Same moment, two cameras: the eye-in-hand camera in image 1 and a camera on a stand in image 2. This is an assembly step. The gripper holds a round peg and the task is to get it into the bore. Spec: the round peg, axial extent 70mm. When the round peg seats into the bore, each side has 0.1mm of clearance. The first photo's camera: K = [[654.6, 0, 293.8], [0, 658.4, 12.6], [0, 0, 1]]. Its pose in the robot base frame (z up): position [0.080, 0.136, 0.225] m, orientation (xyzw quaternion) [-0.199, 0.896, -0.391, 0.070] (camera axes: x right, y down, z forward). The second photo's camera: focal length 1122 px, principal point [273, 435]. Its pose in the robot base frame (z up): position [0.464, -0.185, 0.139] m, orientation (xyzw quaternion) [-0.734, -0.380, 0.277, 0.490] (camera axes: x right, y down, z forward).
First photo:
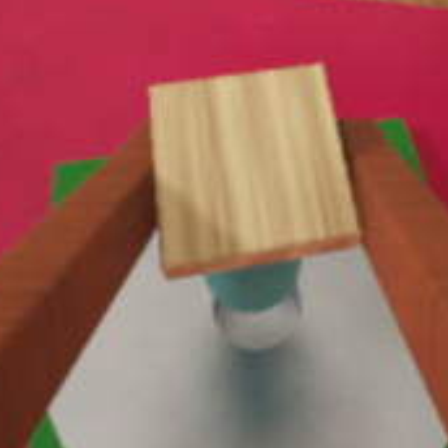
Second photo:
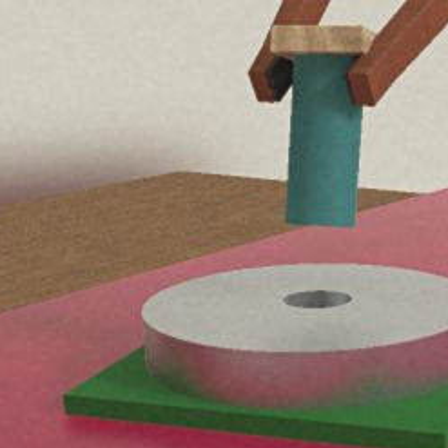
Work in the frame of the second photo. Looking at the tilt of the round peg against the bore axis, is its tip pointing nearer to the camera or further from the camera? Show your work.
If it were straight, the round peg would be seen about 79° from end-on
It's seen about 90° from end-on
Its top leans 90 - 79 = 11° further from the camera, so its tip points nearer to the camera
So: nearer
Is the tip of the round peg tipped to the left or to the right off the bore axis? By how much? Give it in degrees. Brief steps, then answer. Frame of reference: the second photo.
Tip at [319, 225]
50 mm back along its center line: [328, 88]
If it were straight, that would be at [316, 88]
The difference has a component of 11.6 px to the right
At about 2.74 px/mm, that's 11.6 / 2.74 = 4.2 mm
Its top leans asin(4.2 / 50) = 5° that way, so its tip points to the left
So: left, 5°
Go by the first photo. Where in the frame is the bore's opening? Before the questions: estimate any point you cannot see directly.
[257, 301]
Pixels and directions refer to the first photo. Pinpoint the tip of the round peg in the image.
[251, 259]
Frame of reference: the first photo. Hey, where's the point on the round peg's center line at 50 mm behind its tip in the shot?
[250, 193]
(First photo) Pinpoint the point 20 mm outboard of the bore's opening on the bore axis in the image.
[256, 270]
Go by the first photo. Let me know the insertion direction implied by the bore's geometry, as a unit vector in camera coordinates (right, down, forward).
[-0.03, 0.73, 0.68]
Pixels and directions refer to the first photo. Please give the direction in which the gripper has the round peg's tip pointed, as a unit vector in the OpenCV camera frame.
[-0.05, 0.58, 0.82]
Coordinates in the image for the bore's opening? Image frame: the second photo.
[317, 299]
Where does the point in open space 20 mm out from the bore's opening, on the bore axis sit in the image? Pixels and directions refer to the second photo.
[316, 248]
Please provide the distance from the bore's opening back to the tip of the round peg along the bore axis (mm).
28.4 mm
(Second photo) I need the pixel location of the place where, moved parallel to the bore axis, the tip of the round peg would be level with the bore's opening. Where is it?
[321, 299]
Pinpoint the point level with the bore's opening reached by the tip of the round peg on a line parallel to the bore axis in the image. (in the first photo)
[253, 304]
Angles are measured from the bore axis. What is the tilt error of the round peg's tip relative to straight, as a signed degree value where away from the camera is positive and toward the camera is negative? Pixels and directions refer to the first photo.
+12°
